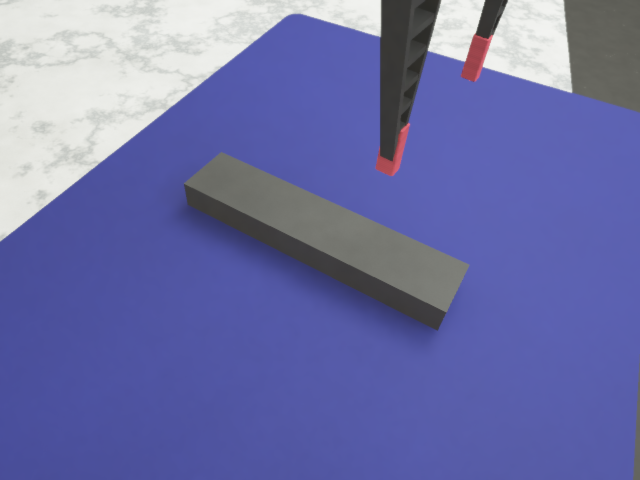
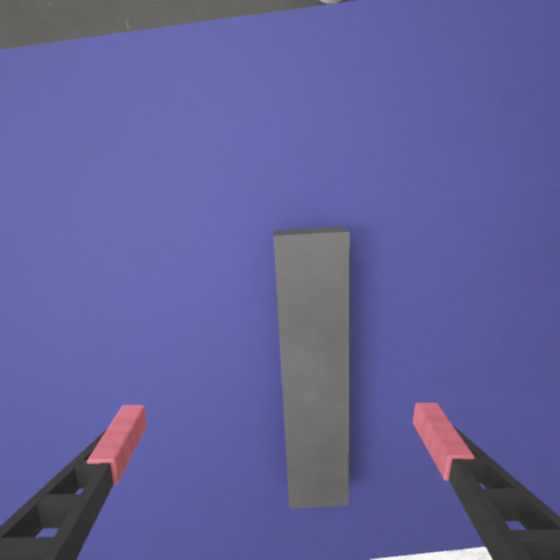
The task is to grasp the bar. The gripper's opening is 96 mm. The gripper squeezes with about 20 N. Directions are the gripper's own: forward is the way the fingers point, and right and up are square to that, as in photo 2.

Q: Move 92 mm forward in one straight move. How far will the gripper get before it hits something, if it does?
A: All the way

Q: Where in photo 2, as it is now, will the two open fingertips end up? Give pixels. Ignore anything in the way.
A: (198, 316) and (356, 315)

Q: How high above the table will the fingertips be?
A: 20 mm

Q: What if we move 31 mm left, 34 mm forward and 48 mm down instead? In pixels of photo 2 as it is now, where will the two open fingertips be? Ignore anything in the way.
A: (115, 455) and (313, 453)

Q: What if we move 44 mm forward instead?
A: (177, 356) and (379, 354)
